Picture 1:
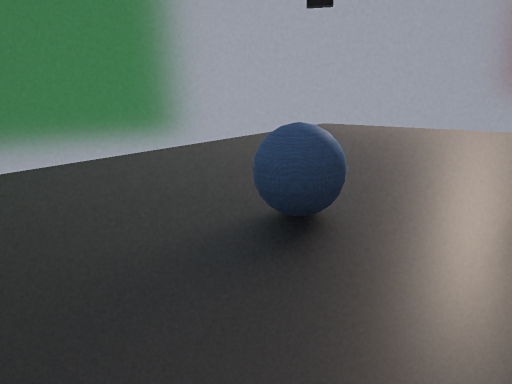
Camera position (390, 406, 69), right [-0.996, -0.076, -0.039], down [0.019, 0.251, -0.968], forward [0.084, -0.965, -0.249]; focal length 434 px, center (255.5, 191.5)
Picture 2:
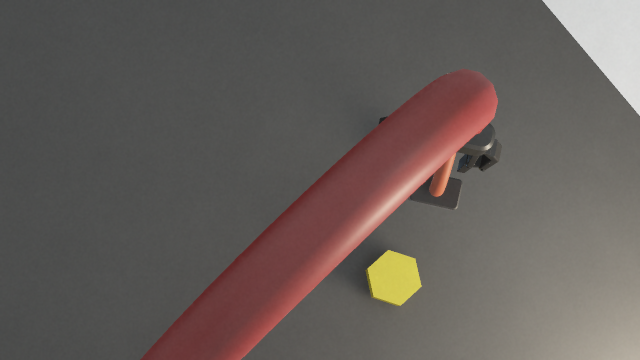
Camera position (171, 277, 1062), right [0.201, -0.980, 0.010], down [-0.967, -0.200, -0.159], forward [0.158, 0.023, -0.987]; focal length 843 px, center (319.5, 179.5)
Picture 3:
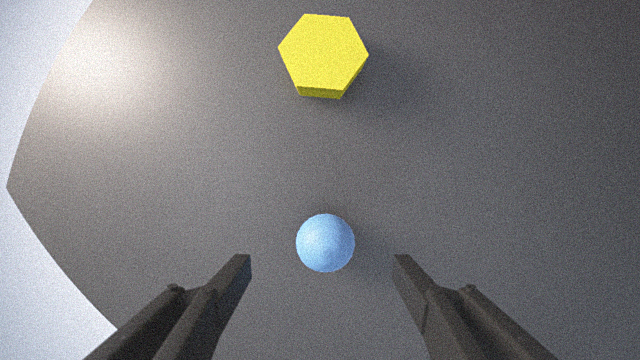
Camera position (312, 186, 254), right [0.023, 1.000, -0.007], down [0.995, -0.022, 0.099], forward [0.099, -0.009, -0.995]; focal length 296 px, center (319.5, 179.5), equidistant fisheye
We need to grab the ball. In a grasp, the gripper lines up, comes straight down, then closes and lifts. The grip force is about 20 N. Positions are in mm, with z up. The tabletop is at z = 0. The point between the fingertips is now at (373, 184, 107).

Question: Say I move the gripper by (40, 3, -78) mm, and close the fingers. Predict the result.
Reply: A finger catches its edge, and pushes it aside.

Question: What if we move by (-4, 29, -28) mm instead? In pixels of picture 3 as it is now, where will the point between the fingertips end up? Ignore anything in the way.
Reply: (368, 243)

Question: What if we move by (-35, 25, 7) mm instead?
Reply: (372, 205)
